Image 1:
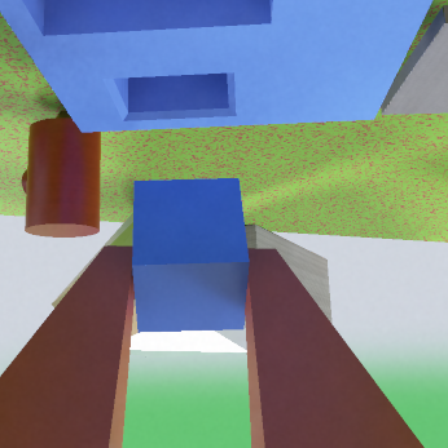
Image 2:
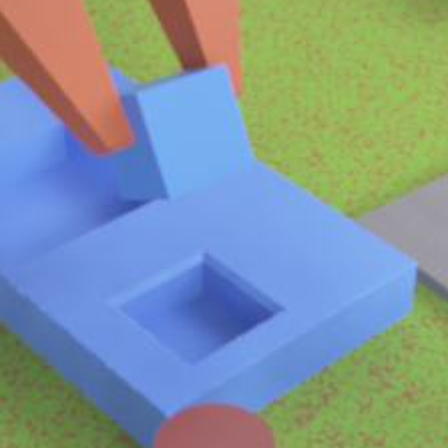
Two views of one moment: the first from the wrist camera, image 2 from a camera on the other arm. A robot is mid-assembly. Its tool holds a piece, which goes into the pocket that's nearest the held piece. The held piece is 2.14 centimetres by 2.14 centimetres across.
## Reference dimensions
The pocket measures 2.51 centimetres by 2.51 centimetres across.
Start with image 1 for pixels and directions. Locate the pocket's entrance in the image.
[174, 98]
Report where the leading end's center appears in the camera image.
[186, 214]
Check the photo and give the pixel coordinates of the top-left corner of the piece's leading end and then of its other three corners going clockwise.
[134, 180], [238, 177], [235, 246], [139, 248]
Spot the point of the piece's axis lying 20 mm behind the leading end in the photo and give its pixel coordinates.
[190, 291]
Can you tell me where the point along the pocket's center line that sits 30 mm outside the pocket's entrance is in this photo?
[176, 226]
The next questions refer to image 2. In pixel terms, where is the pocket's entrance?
[196, 305]
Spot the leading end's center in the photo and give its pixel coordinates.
[187, 183]
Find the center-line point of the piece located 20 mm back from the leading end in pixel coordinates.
[159, 91]
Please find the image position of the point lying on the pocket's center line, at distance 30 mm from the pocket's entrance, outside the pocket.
[195, 195]
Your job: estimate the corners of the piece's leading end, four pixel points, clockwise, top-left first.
[121, 200], [203, 168], [255, 166], [170, 199]
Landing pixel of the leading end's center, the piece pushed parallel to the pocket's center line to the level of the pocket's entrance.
[189, 287]
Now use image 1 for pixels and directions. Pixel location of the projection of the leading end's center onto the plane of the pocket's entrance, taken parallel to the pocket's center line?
[184, 89]
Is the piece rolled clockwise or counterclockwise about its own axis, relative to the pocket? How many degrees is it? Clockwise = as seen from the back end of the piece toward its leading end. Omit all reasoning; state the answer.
Clockwise, 5°
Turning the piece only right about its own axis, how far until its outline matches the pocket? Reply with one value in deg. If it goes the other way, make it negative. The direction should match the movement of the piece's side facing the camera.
-5
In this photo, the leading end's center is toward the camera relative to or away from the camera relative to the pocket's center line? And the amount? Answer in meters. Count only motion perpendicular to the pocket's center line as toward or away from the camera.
Toward, 0.0060 m
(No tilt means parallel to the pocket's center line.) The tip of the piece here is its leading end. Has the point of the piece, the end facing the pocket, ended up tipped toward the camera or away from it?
Away from it
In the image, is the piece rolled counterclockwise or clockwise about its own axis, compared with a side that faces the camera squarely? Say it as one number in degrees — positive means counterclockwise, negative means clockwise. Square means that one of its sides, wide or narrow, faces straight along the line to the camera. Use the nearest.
-2
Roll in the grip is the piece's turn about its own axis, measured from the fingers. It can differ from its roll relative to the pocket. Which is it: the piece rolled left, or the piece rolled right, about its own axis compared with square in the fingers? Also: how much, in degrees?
Left, 1°
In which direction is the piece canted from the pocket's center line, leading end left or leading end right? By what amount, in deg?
Left, 1°
